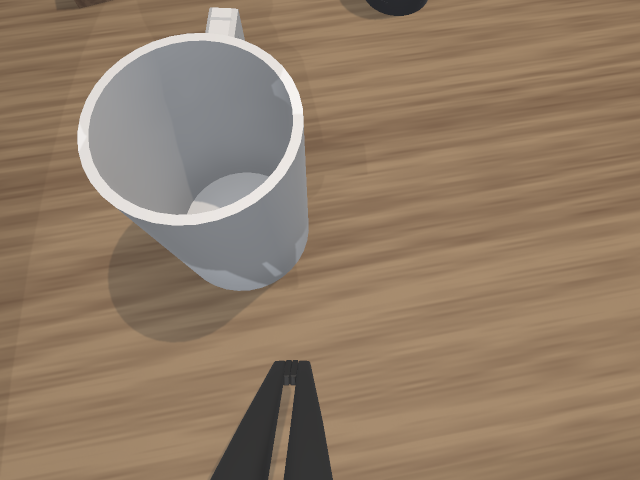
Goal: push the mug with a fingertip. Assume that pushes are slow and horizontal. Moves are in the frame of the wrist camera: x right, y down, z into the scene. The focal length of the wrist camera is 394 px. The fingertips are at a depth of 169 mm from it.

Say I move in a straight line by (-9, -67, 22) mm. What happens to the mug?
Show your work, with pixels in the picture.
The push goes from (292, 364) to (276, 211).
In the picture, it goes mostly up.
The center of mass is at (229, 182). Projected to the push's height, it's at (232, 188).
The push's line passes right of the center of mass.
Pushing up, right of the center of mass, turns it counterclockwise.
Answer: It slides, and turns counterclockwise by about 15° (seen from above).

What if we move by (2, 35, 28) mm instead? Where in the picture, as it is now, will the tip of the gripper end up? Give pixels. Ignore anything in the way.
(301, 417)
